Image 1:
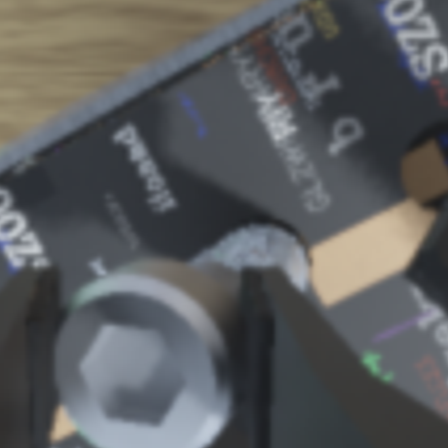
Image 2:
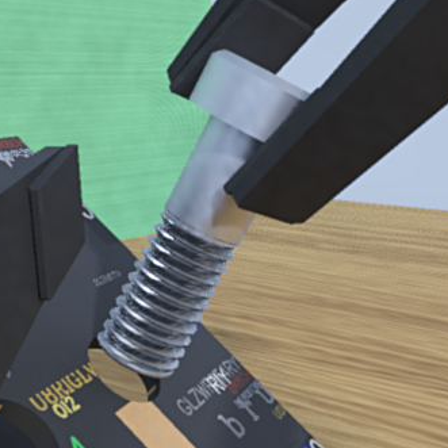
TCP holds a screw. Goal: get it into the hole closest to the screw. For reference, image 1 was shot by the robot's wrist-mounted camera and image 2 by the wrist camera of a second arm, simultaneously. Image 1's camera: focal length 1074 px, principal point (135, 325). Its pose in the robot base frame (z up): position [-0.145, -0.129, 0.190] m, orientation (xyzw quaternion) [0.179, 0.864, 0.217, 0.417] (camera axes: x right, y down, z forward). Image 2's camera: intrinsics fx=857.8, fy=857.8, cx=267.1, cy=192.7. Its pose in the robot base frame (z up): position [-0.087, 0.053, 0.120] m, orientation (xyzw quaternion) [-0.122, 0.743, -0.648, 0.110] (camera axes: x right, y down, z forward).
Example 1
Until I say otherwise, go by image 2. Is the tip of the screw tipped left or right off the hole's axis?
right

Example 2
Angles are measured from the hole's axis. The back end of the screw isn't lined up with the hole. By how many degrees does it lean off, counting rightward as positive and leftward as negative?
-14°

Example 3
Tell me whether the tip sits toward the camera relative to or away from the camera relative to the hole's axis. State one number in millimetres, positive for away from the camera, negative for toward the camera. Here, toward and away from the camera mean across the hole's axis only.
0.0

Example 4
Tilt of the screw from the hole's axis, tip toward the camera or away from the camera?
toward

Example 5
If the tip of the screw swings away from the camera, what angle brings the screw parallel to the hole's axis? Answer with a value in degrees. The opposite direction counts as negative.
12
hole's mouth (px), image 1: (264, 263)
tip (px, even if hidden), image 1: (265, 268)
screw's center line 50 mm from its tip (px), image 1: (155, 356)
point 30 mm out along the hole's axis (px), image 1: (270, 315)
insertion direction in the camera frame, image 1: [0.09, -0.31, 0.95]
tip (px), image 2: (135, 356)
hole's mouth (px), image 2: (125, 367)
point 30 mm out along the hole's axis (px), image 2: (222, 257)
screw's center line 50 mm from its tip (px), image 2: (258, 116)
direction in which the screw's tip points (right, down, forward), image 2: [-0.46, 0.88, 0.11]
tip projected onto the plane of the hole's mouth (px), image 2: (125, 367)
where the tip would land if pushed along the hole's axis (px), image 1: (264, 263)

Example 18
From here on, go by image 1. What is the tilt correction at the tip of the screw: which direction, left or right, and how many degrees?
Left, 18°
